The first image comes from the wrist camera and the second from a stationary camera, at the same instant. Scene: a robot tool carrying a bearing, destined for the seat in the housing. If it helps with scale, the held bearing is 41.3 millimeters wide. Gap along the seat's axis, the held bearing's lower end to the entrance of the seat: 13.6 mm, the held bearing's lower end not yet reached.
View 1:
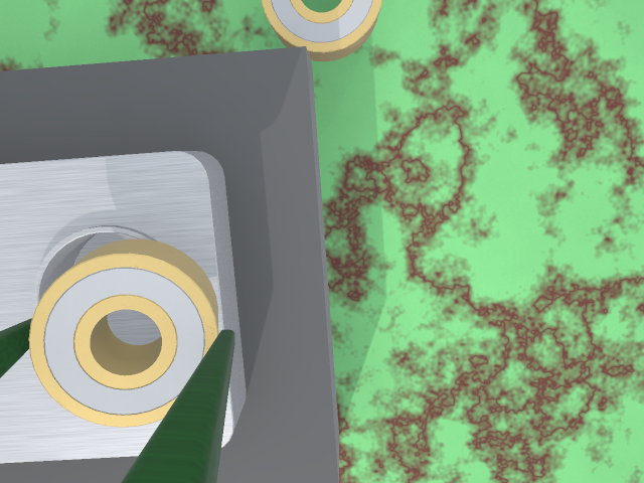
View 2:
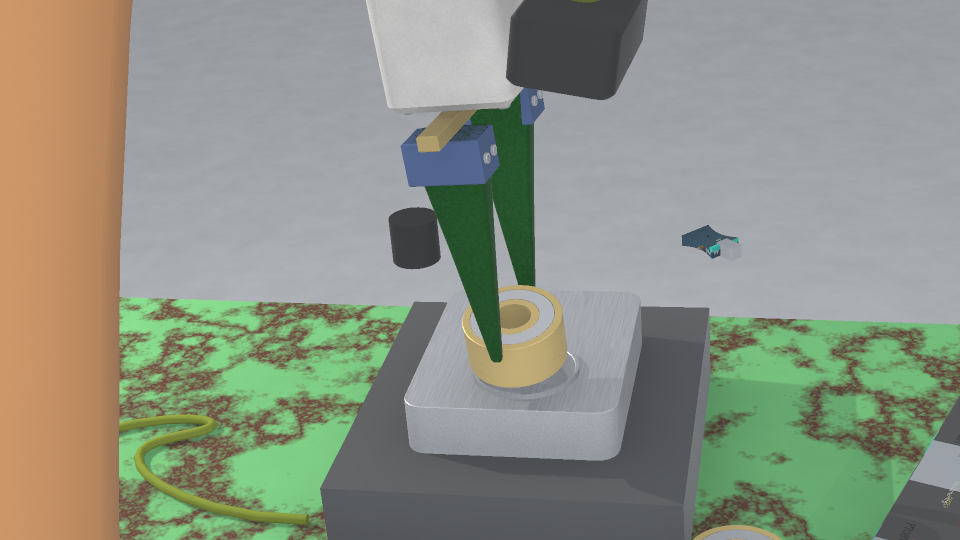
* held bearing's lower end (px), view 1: [138, 316]
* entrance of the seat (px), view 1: [110, 305]
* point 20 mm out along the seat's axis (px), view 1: [79, 326]
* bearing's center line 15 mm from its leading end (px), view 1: [129, 335]
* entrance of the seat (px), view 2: [525, 366]
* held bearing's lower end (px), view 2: [518, 354]
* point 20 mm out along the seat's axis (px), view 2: [522, 325]
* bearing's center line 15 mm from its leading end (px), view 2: [513, 326]
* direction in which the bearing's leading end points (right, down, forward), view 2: [0.14, 0.79, 0.60]
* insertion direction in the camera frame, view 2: [0.08, 0.90, 0.44]
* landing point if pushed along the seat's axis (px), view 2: [520, 382]
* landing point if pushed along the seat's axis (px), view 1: [155, 302]
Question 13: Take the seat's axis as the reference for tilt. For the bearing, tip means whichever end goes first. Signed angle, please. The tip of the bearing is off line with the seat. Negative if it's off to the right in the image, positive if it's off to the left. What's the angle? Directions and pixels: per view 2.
-4°
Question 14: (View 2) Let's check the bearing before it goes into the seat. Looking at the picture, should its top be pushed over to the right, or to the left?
Right
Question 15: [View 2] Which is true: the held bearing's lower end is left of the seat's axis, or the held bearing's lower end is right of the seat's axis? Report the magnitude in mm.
2.8 mm left
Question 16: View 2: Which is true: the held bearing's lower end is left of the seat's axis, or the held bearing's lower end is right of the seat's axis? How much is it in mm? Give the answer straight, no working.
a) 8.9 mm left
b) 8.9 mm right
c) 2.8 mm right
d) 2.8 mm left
d
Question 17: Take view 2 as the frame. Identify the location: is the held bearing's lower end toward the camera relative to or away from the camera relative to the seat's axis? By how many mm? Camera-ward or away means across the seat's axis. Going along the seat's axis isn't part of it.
12.6 mm toward
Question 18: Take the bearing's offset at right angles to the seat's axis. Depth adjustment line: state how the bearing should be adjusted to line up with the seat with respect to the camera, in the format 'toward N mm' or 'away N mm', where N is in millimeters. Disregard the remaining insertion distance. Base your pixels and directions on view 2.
away 12.6 mm
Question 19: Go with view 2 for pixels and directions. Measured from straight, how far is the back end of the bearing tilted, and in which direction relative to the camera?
11°, toward the camera
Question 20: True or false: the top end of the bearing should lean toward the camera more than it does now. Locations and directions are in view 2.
False
